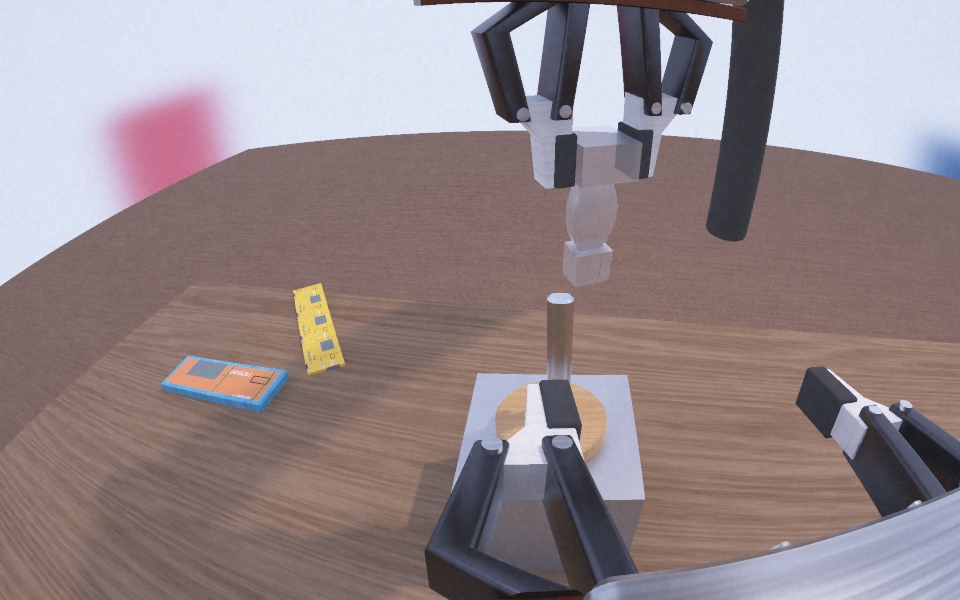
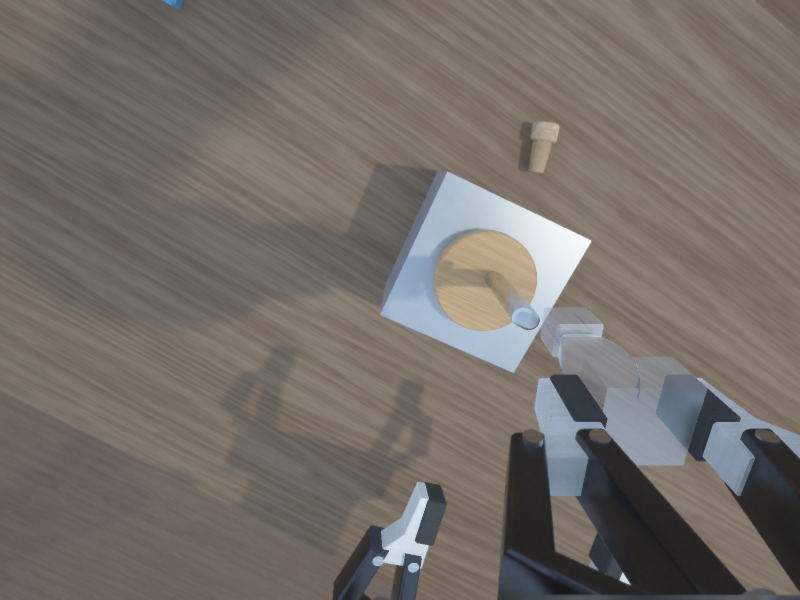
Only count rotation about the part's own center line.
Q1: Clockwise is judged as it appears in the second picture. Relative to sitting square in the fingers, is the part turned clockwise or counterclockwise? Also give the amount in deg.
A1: 0.0°

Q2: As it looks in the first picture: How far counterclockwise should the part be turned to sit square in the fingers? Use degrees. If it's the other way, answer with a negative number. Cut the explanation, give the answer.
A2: 0.0
